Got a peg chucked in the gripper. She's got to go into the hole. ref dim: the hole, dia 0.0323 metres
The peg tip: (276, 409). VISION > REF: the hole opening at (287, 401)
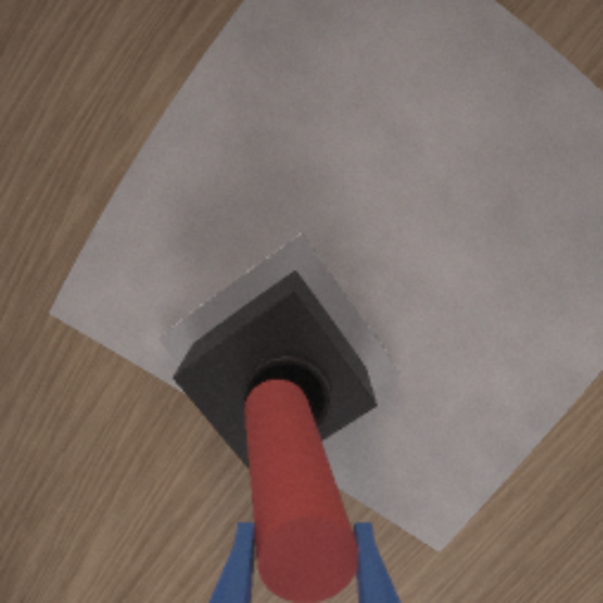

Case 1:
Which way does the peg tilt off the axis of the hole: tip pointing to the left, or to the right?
Left

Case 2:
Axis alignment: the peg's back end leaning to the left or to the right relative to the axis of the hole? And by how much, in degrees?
6° right

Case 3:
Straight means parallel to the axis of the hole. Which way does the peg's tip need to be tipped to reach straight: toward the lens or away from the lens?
Toward the lens, by 2°.

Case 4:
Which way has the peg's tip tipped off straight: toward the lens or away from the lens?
Away from the lens, by 2°.

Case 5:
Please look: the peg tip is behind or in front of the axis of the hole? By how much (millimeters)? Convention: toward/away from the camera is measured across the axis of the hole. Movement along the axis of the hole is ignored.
3.1 mm behind

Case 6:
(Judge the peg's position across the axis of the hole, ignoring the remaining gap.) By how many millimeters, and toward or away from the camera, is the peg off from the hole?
3.1 mm away from the camera.

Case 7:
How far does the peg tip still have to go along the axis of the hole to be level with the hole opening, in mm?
Can't tell exactly from this far: roughly 0 to 20 mm. A closer look would help.
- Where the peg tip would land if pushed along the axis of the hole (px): (277, 407)
